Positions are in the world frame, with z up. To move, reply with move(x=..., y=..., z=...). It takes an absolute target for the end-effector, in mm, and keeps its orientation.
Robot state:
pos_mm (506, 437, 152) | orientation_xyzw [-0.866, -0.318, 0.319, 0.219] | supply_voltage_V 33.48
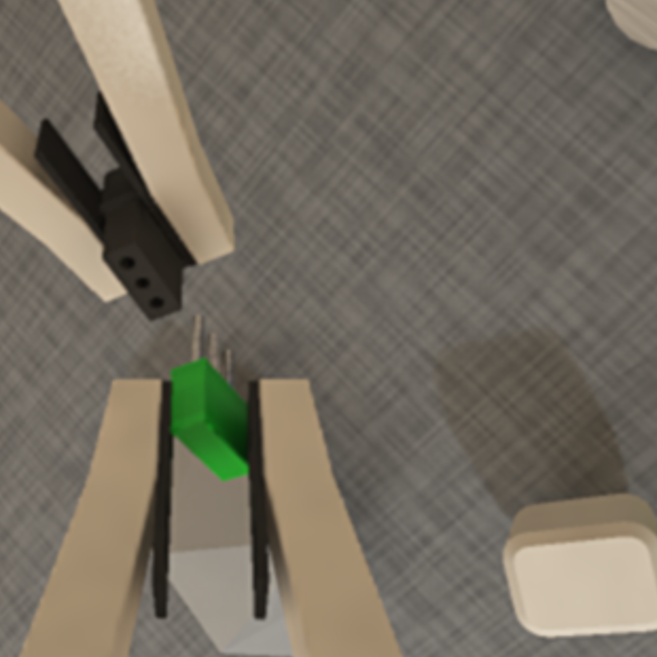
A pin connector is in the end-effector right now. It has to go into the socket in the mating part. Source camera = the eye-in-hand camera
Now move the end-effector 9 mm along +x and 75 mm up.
move(x=515, y=437, z=227)
